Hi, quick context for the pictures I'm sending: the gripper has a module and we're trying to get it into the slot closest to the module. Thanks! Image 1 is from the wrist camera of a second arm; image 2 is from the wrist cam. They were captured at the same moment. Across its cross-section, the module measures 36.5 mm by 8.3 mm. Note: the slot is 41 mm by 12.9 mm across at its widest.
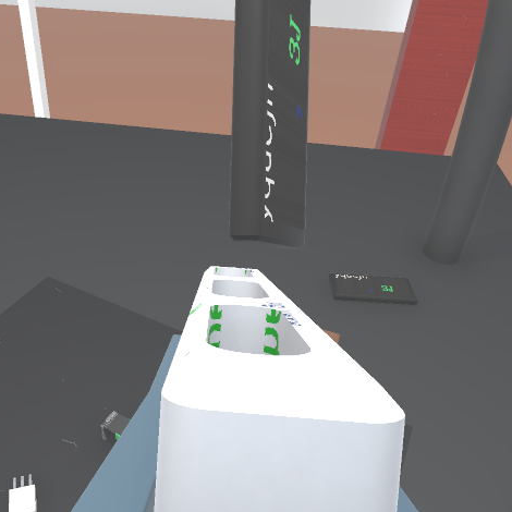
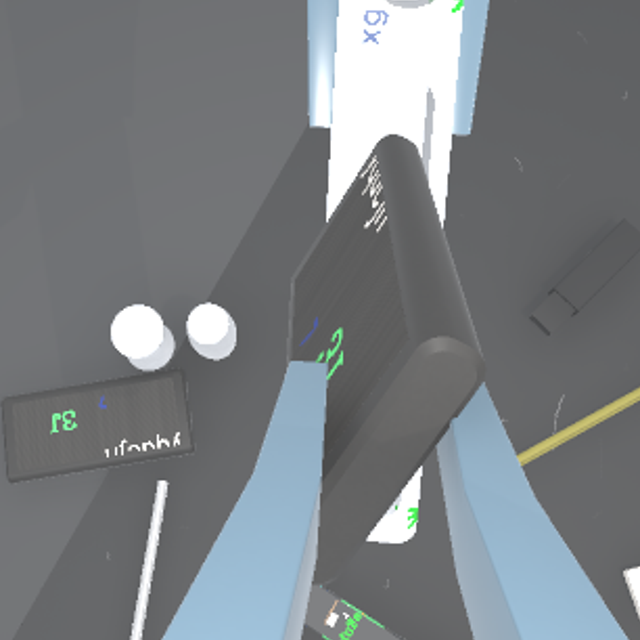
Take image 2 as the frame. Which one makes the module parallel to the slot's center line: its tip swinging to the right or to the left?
right

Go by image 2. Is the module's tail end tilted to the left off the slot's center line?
no

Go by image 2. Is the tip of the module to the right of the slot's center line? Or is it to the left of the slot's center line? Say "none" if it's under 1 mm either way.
left

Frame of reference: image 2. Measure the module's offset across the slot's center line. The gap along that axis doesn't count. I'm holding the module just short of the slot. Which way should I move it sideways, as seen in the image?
Right.

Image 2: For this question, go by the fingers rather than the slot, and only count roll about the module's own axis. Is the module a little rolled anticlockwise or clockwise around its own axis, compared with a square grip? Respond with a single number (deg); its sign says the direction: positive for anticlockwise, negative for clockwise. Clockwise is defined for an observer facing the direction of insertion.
-28

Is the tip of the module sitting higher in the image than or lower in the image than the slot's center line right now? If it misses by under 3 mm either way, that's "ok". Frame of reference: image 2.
lower

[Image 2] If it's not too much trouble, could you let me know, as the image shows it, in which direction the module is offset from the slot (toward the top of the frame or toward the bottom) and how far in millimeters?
Toward the bottom of the frame, 5 mm

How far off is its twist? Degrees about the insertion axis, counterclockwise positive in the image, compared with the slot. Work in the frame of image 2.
-27

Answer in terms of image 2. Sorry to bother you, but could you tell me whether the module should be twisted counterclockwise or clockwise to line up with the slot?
Counterclockwise

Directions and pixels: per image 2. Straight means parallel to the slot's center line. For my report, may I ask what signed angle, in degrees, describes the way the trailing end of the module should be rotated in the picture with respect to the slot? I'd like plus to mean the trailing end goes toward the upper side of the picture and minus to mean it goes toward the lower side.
+5°

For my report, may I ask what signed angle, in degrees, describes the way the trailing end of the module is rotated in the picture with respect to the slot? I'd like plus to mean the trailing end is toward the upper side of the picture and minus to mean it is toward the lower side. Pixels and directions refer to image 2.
-5°
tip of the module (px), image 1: (269,244)
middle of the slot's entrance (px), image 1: (238,287)
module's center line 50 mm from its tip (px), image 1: (274,52)
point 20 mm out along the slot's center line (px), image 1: (243,207)
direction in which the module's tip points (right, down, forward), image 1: [-0.03, 1.00, -0.02]
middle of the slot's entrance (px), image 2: (394,180)
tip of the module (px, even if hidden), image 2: (353,219)
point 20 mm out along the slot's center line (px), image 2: (398,208)
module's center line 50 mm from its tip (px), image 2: (365,347)
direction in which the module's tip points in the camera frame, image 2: [0.08, -0.33, 0.94]
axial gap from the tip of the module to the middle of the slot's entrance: 11 mm
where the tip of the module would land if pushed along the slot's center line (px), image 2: (353,203)
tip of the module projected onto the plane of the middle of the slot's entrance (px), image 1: (266,287)
